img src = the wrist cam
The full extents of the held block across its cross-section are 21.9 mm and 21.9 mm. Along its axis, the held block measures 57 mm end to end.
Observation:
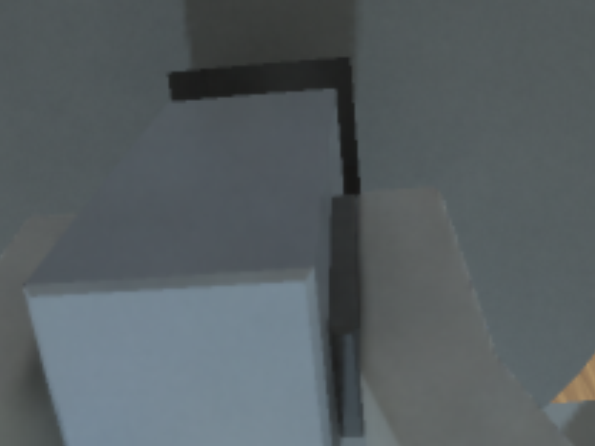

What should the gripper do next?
It's lined up and straight, so slide it straight in.
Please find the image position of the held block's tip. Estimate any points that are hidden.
(260, 173)
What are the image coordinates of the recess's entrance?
(267, 152)
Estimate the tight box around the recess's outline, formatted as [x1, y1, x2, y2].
[167, 56, 363, 240]
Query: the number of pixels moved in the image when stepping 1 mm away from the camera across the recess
6.7
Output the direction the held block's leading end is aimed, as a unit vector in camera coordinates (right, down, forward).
[0.02, -0.40, 0.92]
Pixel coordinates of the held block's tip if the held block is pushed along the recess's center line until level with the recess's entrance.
(265, 155)
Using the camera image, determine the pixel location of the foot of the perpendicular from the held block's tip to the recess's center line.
(261, 169)
